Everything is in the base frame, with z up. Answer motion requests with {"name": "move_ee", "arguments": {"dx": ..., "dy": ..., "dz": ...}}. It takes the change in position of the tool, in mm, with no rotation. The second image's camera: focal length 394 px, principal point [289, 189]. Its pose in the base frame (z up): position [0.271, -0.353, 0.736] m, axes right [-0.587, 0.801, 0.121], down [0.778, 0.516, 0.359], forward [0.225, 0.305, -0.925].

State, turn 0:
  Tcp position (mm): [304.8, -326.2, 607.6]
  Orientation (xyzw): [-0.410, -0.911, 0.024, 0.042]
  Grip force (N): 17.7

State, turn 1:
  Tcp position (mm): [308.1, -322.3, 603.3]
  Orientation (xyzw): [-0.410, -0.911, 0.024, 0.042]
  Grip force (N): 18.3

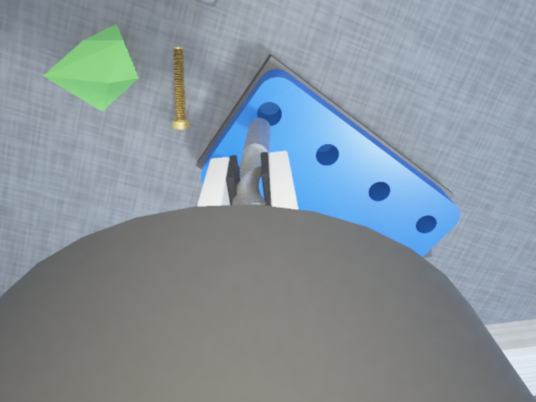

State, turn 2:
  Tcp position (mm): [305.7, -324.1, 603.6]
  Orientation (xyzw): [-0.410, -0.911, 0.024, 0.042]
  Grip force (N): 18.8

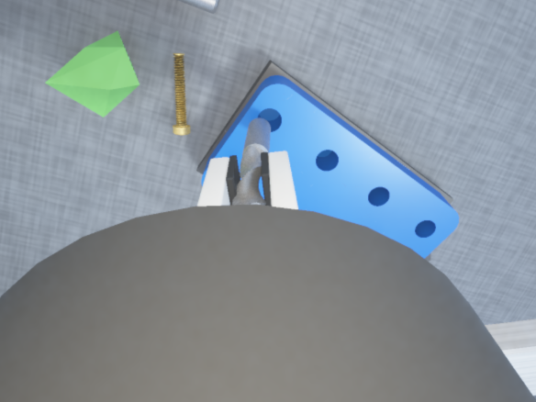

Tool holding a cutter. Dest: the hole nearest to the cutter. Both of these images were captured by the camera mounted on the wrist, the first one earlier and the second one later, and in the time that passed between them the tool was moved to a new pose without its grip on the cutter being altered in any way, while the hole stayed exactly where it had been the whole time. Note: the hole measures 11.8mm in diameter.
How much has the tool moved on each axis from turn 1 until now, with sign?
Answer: [-2.4, -1.8, 0.3]

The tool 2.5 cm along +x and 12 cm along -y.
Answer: {"name": "move_ee", "arguments": {"dx": 25.0, "dy": -120.0, "dz": 0.0}}
